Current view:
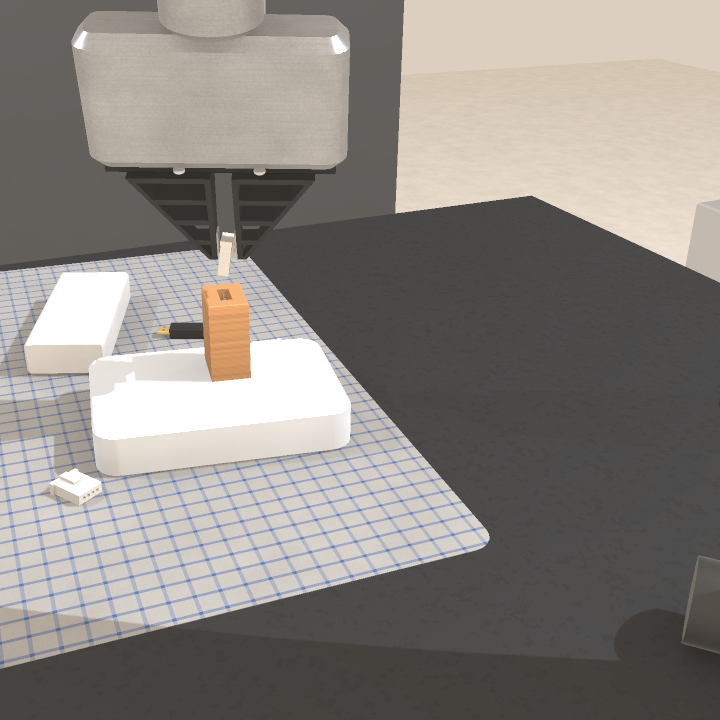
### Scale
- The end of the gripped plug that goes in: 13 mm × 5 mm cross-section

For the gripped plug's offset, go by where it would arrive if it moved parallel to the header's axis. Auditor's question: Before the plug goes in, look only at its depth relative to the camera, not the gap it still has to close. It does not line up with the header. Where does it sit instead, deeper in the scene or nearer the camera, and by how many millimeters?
Nearer the camera, 2.0 mm
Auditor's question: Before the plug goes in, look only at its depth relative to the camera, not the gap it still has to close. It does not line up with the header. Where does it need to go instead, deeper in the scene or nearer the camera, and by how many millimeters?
Deeper in the scene, 2.0 mm
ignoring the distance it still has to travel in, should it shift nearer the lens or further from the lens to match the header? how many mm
further from the lens, 2.0 mm
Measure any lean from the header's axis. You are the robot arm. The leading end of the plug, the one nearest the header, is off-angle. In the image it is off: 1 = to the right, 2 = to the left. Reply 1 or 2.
2
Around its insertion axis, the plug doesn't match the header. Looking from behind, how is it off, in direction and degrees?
Clockwise by 13°
